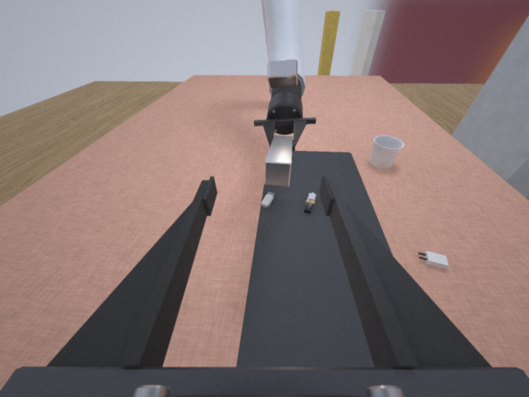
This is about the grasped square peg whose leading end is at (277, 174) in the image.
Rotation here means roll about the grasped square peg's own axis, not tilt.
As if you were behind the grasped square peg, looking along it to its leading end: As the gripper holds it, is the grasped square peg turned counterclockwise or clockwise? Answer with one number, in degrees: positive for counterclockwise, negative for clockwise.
5.6
